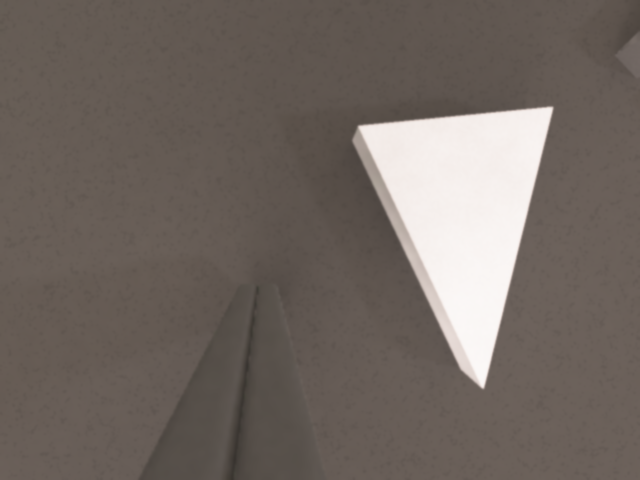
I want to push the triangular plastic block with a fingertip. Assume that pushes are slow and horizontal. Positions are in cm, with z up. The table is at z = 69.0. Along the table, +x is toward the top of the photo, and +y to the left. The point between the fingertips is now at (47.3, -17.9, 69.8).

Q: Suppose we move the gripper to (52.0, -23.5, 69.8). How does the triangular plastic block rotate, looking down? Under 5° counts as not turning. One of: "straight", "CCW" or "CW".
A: CW

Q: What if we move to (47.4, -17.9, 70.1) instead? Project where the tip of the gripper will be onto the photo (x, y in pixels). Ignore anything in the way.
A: (259, 300)

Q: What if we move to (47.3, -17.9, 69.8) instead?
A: (260, 301)

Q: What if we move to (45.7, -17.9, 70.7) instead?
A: (256, 369)

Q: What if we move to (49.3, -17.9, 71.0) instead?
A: (254, 231)
